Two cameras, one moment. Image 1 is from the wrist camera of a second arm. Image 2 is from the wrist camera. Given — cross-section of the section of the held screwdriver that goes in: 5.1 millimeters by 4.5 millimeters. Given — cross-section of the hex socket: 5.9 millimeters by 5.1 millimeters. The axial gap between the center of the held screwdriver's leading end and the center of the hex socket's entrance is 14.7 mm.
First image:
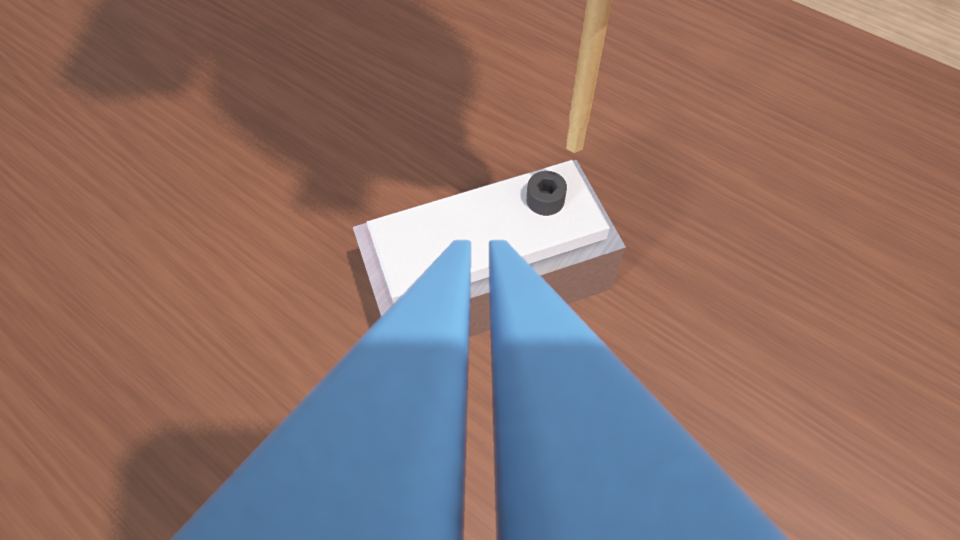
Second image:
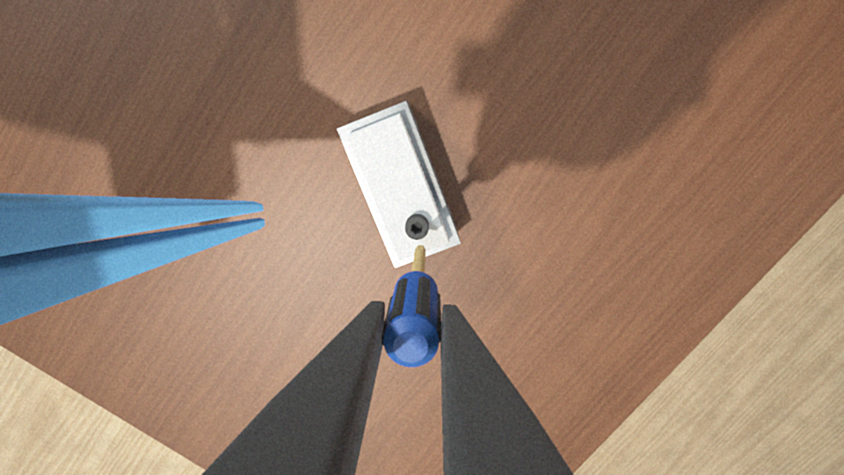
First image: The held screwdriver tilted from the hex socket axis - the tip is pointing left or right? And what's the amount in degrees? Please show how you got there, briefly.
Tip at (574, 146)
30 mm back along its center line: (588, 61)
If it were straight, that would be at (588, 60)
The difference has a component of 0.6 px right
At about 4.31 px/mm, that's 0.6 / 4.31 = 0.1 mm
Its tail end leans asin(0.1 / 30) = 0° that way
Final answer: 0°
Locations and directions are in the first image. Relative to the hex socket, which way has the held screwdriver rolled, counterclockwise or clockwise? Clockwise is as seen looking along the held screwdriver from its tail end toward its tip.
clockwise
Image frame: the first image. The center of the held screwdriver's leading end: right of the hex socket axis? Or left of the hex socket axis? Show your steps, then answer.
Tip at (574, 146), hex socket at (547, 185)
Gap along the axis ≈ 14.7 mm
Pushed straight in, it lands at (568, 179)
Its miss has a component of 20.5 px right
Scale that way ≈ 3.44 px/mm
Offset = 20.5 / 3.44 = 6.0 mm
Final answer: right
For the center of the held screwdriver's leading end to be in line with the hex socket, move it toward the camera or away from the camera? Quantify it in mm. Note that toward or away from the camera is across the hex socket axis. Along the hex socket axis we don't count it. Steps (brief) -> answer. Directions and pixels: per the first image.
The first image: tip at (574, 146), hex socket at (547, 185)
The second image: tip at (420, 249), hex socket at (416, 228)
Let g be the gap along the axis, d the offset away from the first image's camera, and s the offset to the right in the first image
s ≈ 6.0 mm
In the first image it looks 11.3 mm out along the axis: 0.61 g + 0.79 d - 0.02 s = 11.3
In the second image it looks 2.9 mm across the axis (right is positive): 1.0 d - 0.02 s = 2.9
Solving: g = 14.8 mm, d = 3.0 mm
Final answer: toward, 3.0 mm
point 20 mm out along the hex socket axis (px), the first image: (552, 139)
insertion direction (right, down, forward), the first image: [0.01, 0.50, 0.86]
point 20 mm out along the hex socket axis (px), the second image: (415, 238)
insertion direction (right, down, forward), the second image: [0.02, -0.25, 0.97]
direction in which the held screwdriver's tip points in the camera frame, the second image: [0.02, -0.25, 0.97]
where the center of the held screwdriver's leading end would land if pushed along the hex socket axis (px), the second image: (421, 241)
